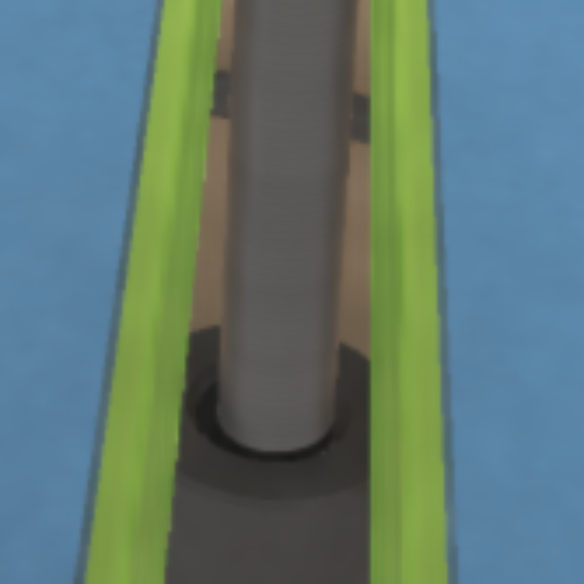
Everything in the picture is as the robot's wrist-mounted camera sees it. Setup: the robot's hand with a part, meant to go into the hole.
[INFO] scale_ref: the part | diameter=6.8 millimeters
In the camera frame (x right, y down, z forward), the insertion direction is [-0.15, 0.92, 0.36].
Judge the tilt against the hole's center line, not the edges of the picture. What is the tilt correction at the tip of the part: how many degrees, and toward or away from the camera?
2° toward the camera
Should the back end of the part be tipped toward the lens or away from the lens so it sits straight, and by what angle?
Away from the lens, 2°
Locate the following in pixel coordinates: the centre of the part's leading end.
[276, 412]
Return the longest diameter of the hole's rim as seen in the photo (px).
143 px
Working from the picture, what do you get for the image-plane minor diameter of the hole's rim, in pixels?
91 px
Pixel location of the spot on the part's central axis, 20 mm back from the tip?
[290, 122]
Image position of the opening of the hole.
[268, 407]
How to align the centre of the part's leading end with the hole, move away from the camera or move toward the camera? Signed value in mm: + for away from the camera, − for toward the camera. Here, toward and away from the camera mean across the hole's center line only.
3.2
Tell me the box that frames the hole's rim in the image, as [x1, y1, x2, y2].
[197, 361, 339, 454]
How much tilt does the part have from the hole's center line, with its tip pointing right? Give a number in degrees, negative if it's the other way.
5
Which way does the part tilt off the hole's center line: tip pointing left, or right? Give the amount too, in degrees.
right, 5 degrees
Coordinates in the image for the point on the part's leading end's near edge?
[270, 451]
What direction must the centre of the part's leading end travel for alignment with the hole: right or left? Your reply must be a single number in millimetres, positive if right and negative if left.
-0.5
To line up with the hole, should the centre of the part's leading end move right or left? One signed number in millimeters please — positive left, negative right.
0.5
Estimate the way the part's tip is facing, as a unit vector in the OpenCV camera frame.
[-0.07, 0.92, 0.39]
